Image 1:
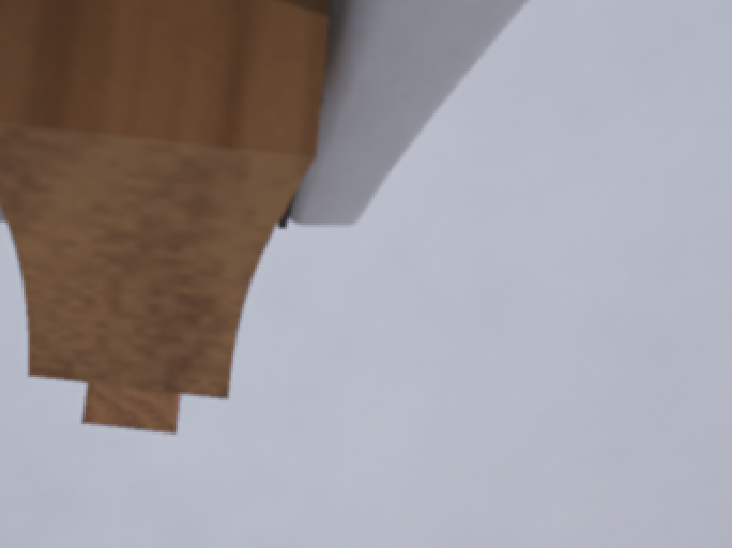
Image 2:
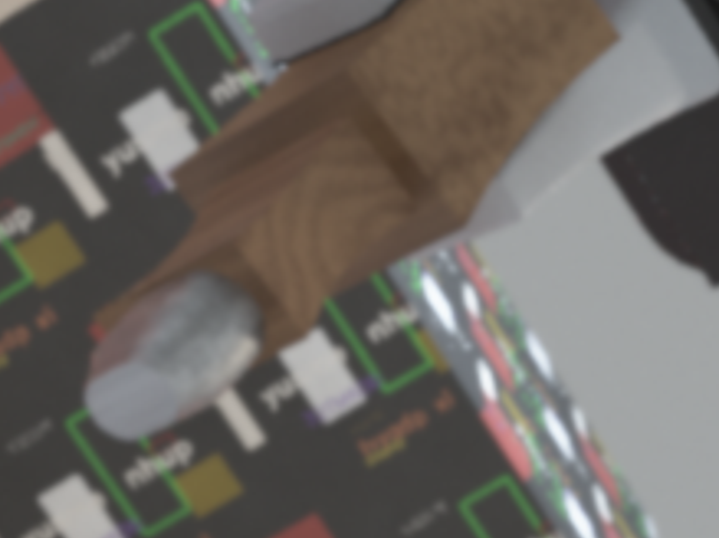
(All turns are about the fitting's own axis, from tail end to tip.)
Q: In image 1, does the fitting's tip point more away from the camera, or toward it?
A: away
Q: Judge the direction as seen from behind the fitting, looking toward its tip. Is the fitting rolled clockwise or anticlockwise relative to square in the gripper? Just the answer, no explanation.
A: clockwise
